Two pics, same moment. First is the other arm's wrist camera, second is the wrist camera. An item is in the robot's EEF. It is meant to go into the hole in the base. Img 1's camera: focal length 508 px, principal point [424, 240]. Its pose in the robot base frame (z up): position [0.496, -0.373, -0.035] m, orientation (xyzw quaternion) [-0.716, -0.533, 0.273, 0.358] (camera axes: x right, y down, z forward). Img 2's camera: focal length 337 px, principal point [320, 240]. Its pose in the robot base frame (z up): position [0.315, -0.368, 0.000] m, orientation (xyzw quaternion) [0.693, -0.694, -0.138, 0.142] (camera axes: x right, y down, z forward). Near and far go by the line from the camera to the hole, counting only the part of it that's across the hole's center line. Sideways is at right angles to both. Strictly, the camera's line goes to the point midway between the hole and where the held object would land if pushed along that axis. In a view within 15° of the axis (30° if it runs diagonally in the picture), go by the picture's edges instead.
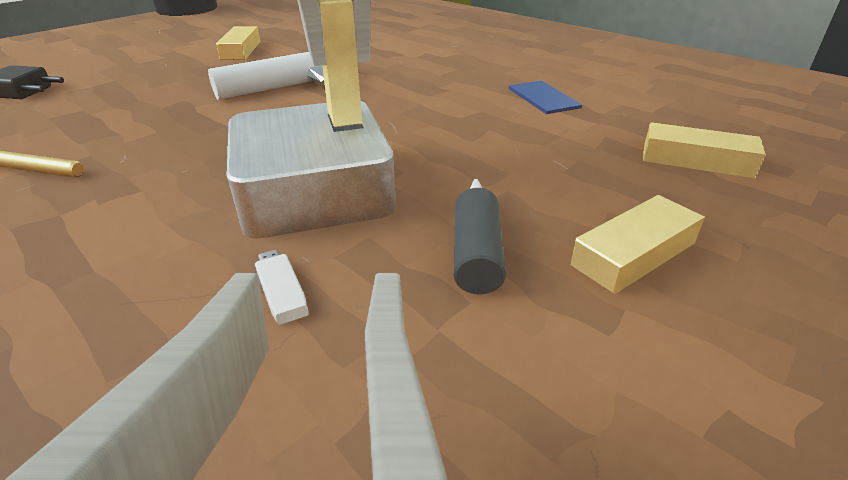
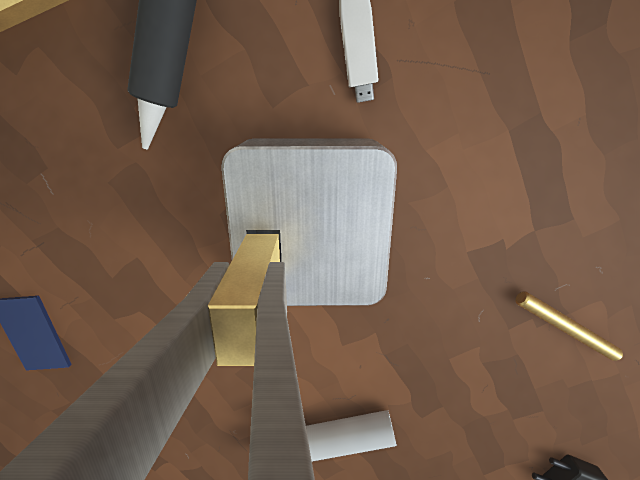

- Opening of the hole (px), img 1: [345, 120]
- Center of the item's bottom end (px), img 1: [344, 117]
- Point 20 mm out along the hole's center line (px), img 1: [340, 82]
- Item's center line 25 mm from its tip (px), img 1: [339, 68]
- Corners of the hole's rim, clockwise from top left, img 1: [327, 114], [355, 110], [364, 128], [333, 132]
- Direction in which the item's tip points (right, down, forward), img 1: [0.00, 0.80, 0.59]
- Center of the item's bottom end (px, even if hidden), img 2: [264, 256]
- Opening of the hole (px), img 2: [264, 253]
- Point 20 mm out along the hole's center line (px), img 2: [257, 274]
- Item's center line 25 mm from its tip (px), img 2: [254, 284]
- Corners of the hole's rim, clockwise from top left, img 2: [246, 230], [280, 230], [282, 276], [250, 276]
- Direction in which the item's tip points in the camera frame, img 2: [0.00, -0.39, 0.92]
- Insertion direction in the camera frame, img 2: [-0.01, -0.39, 0.92]
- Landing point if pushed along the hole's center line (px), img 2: [264, 254]
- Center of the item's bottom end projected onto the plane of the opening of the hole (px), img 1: [345, 120]
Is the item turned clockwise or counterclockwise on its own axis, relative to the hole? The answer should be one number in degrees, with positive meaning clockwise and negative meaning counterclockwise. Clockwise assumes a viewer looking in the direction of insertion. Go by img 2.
0
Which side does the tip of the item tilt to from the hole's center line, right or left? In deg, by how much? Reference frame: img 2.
0°
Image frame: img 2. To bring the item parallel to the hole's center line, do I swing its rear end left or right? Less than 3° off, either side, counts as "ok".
ok
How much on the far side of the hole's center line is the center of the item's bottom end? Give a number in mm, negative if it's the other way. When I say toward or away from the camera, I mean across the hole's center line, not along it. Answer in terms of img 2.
+0.4
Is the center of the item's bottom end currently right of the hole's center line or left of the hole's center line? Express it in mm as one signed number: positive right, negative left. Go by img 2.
+0.1
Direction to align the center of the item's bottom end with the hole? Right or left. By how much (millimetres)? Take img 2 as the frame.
0.1 mm left
